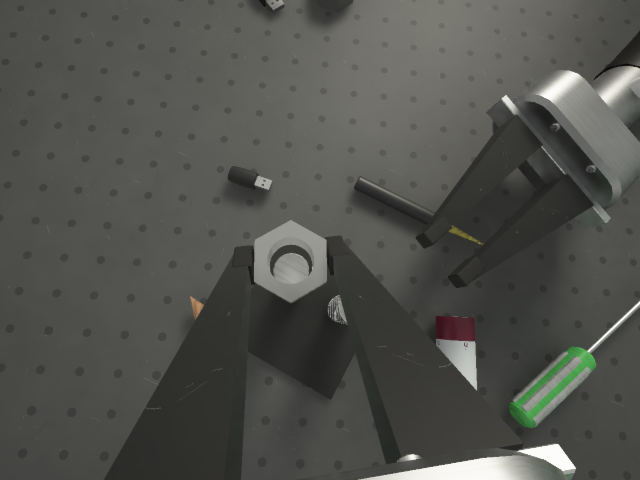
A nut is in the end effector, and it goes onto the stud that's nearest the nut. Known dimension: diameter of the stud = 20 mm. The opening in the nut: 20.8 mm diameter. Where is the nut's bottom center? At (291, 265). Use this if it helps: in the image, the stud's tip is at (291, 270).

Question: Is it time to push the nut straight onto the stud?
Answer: Yes. It's lined up and straight, so push it straight on.
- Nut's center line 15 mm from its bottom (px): (290, 260)
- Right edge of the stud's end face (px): (307, 270)
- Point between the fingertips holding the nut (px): (289, 250)
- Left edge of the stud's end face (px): (274, 270)
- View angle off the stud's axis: 7.0 deg
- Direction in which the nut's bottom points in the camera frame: [-0.07, 0.21, 0.98]
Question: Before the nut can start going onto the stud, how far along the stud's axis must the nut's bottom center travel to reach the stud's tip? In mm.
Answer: Hard to tell from nearly end-on: roughly 2 to 22 mm. A side view would settle it.
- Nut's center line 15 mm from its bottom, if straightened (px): (290, 260)
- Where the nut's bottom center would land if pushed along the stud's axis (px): (291, 270)
